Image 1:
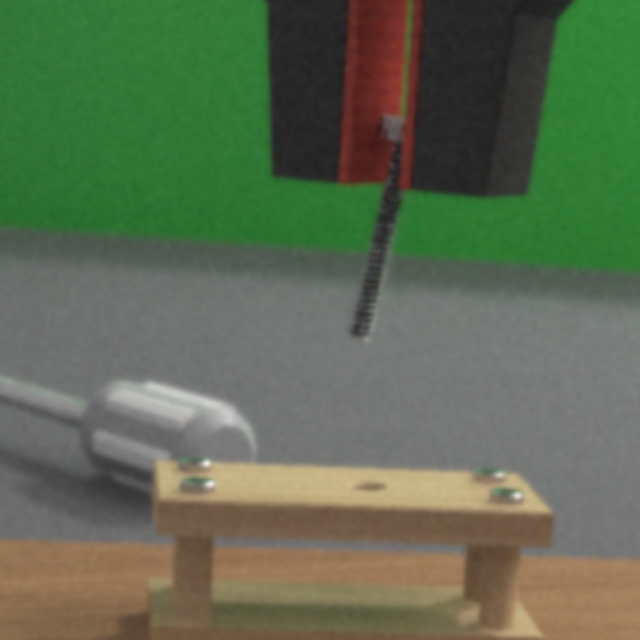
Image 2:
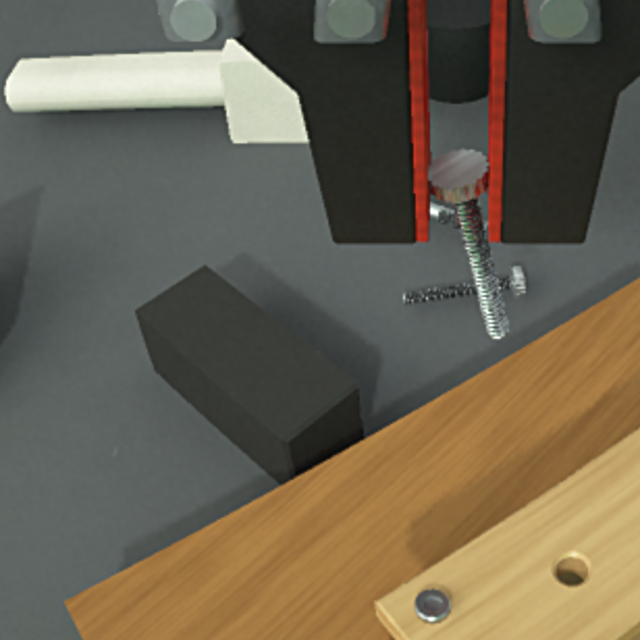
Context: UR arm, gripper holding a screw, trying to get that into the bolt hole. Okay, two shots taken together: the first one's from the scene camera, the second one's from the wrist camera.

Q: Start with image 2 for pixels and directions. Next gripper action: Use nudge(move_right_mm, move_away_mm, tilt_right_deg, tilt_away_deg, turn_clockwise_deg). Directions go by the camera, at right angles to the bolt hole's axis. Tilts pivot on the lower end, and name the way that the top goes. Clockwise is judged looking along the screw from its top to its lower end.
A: nudge(12.6, -20.7, 11, 1, 0)
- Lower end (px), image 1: (359,337)
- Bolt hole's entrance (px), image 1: (366,485)
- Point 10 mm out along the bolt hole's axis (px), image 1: (371,414)
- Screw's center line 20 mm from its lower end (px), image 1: (396,178)
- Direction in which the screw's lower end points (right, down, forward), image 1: [-0.22, 0.92, 0.32]
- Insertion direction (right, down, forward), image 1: [-0.06, 0.97, 0.22]
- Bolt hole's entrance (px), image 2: (572,569)
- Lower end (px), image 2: (498,330)
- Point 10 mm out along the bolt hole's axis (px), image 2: (579,531)
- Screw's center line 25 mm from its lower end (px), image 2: (460,181)
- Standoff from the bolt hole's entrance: 24 mm
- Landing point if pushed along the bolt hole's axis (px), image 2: (494,440)
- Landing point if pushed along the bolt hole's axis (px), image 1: (347,526)

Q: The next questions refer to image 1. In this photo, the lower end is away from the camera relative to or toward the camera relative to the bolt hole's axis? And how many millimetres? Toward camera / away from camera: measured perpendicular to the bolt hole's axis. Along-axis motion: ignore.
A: Toward, 24 mm

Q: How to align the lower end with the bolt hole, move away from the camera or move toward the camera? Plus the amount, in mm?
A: Away, 24 mm
